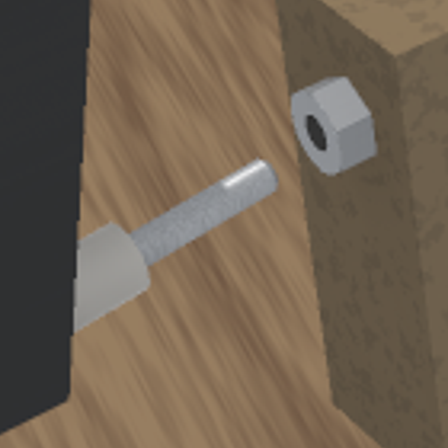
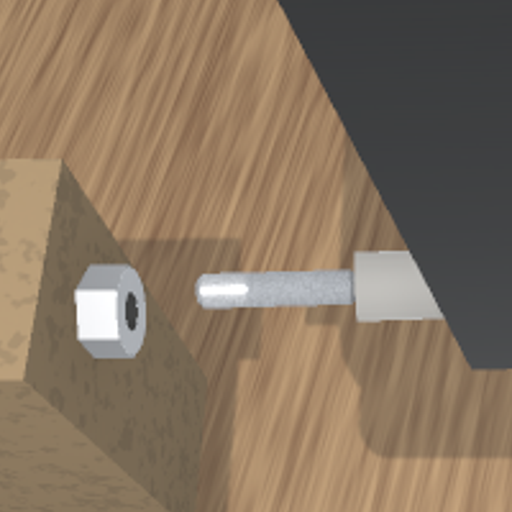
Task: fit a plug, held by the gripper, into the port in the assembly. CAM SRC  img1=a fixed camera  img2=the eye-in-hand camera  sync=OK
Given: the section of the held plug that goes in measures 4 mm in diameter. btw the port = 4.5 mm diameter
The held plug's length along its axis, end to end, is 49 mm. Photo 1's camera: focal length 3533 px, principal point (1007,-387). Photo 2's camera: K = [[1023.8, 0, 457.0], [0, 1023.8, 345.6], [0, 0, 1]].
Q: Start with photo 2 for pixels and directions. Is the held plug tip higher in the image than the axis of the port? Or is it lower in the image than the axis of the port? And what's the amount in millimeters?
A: 2.2 mm higher
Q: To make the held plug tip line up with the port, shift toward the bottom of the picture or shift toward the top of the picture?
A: down
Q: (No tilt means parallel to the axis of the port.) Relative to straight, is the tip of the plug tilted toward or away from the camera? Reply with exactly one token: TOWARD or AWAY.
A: TOWARD
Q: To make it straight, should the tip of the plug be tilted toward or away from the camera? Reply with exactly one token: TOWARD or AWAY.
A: AWAY
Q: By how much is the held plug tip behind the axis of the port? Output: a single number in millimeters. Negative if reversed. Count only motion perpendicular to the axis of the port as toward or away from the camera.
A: +1.3
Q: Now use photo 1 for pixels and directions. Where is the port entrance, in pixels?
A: (316,133)
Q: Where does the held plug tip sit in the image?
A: (270,172)
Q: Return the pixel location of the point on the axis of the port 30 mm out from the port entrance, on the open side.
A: (70,251)
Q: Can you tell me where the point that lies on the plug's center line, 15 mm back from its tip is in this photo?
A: (152,242)
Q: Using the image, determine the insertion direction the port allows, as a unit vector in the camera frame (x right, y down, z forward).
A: [0.74, -0.33, 0.58]
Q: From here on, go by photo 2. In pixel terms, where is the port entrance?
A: (131,311)
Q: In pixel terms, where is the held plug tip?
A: (198,291)
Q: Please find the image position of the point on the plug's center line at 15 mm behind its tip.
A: (330,287)
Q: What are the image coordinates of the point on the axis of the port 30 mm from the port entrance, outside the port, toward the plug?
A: (395,306)
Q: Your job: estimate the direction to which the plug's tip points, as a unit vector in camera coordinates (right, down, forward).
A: [-1.00, 0.03, -0.06]
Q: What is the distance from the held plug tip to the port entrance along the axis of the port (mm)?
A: 7.4
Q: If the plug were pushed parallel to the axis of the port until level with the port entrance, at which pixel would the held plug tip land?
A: (134,292)
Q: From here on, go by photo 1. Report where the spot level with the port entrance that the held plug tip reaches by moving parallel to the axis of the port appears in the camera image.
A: (328,144)
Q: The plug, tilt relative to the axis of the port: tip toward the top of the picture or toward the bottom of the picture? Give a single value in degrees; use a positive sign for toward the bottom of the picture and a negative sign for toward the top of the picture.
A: -4
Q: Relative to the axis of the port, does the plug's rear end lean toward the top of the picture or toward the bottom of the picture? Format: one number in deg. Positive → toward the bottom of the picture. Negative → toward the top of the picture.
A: +4
